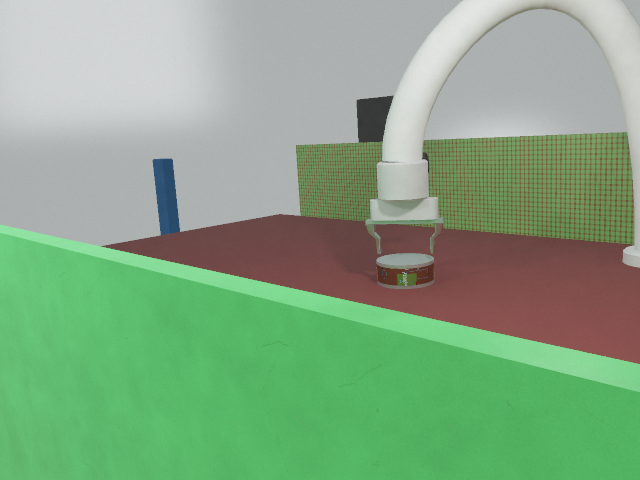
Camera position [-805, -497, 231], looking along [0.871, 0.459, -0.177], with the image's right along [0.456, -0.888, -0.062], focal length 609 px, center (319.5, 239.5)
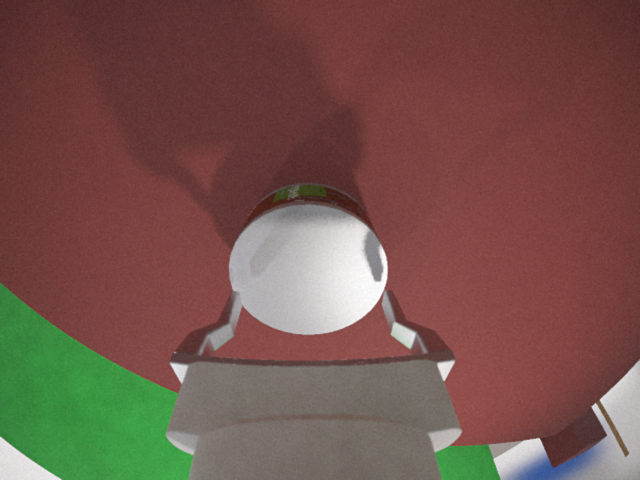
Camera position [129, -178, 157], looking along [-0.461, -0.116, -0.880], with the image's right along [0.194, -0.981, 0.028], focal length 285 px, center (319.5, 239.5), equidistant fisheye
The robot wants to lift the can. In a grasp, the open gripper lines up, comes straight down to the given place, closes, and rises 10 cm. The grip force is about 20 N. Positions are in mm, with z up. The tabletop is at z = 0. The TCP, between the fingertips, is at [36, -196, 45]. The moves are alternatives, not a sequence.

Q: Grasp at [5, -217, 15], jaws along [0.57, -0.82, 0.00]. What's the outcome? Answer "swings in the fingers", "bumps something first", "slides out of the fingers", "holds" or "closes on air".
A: slides out of the fingers

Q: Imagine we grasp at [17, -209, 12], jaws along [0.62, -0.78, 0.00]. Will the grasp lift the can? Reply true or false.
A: false

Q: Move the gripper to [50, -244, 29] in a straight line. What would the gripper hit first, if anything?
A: The can

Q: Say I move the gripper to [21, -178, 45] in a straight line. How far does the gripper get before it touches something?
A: All the way
